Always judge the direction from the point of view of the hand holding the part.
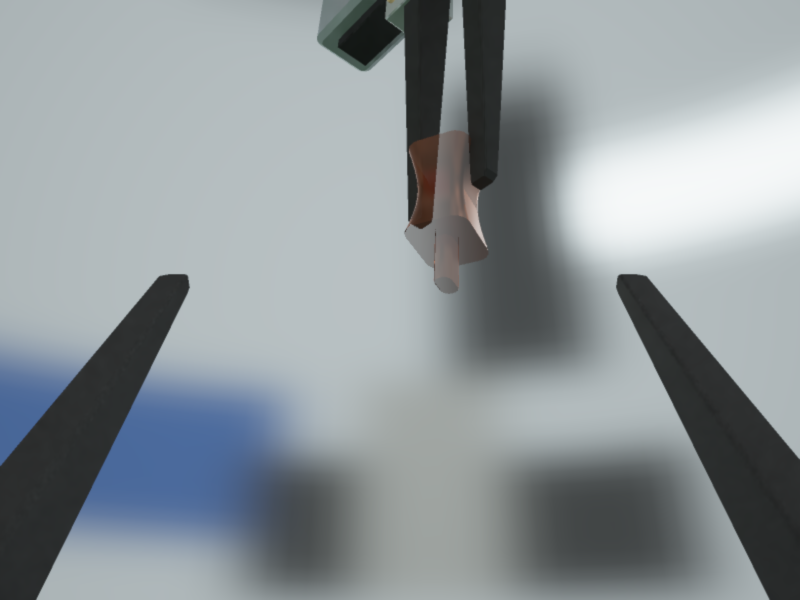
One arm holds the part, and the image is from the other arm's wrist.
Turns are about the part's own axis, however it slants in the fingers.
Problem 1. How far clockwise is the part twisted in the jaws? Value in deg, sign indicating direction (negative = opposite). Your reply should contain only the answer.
-24
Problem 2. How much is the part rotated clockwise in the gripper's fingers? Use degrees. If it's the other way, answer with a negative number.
-24
